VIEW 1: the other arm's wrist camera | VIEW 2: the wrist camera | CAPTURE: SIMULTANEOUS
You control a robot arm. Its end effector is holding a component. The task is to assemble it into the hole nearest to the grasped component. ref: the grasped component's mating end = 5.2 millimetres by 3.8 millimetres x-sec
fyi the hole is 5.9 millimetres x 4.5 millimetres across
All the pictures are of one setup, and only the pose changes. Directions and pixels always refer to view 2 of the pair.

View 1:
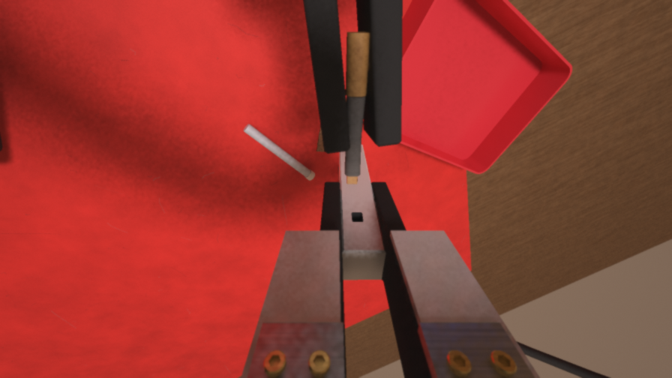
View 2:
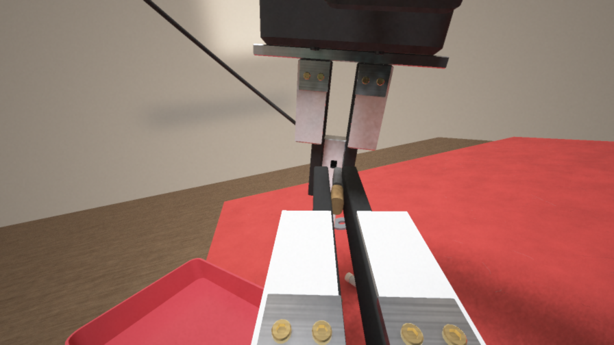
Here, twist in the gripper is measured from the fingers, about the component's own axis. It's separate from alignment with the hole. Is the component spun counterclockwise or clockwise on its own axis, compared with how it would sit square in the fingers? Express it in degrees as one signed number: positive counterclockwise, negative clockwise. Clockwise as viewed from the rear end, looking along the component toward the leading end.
-8
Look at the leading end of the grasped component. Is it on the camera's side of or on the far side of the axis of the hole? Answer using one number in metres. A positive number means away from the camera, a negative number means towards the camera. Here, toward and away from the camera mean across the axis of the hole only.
0.0000
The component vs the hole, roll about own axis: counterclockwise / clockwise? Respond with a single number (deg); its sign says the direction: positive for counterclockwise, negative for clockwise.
-2
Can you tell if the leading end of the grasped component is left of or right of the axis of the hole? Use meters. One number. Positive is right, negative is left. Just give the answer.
+0.0029
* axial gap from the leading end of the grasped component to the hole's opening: 0.0178 m

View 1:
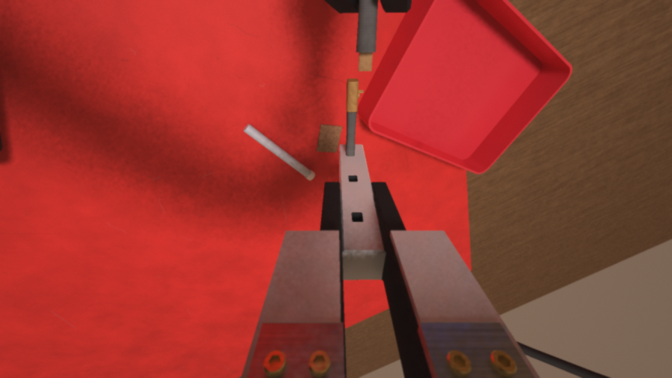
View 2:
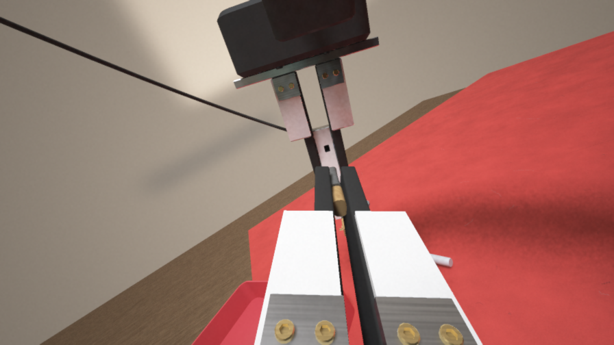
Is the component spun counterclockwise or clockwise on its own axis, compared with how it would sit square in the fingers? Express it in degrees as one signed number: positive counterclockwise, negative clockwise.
+8
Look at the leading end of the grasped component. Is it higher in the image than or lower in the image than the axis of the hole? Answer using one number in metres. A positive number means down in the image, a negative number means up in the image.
+0.0035
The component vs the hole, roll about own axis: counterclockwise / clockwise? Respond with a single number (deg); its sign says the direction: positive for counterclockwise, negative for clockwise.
-7
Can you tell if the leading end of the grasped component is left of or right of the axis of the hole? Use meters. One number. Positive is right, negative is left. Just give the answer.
+0.0011
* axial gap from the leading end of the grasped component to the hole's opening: 0.0537 m

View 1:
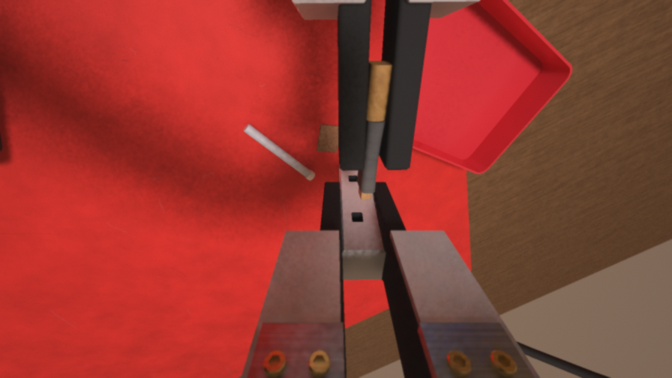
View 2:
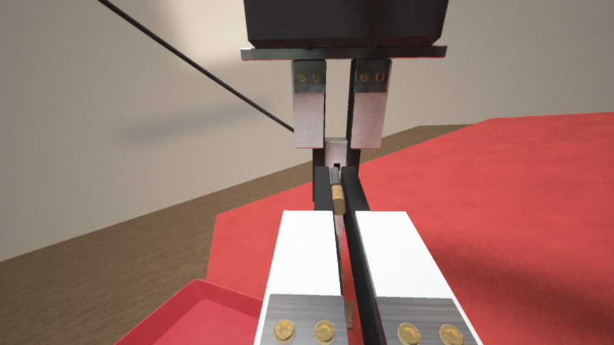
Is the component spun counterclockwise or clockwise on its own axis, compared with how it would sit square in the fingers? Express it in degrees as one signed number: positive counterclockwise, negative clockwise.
+6
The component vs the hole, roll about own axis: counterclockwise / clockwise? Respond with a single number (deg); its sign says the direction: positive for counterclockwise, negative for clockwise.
+7
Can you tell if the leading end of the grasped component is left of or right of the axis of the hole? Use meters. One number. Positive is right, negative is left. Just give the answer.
-0.0021
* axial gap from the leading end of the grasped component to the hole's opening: 0.0107 m
